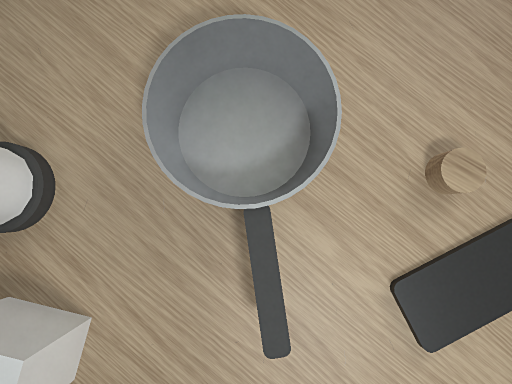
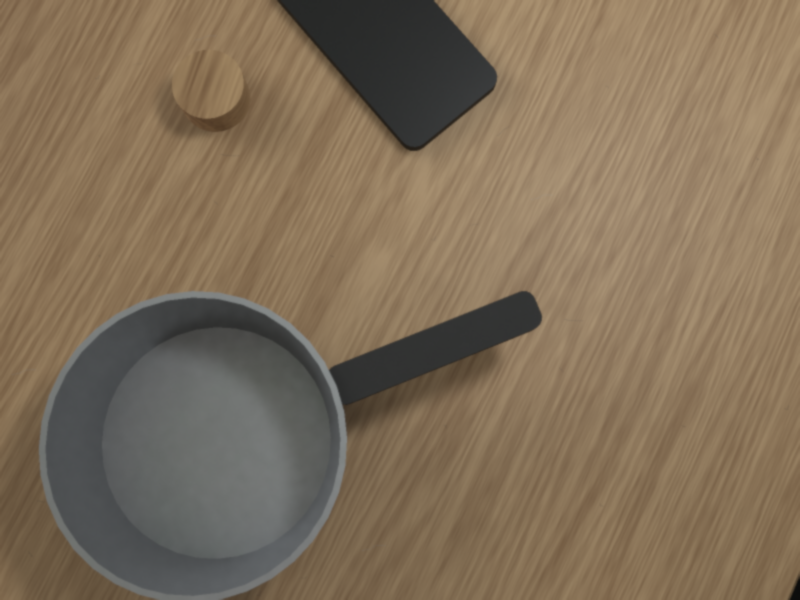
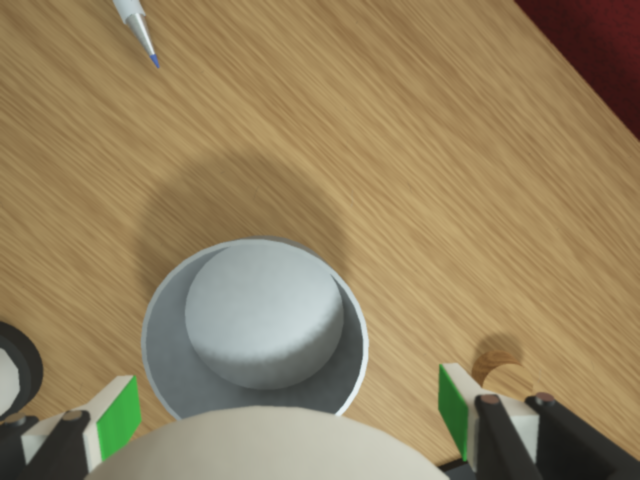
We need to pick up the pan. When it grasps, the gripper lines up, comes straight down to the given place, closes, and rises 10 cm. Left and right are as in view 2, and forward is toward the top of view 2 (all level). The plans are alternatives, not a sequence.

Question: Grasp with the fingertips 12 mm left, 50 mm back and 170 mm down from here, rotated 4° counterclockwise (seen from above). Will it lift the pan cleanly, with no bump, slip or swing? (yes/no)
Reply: no

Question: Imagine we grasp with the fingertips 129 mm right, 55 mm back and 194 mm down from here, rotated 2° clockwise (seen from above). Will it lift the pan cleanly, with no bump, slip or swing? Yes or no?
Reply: No
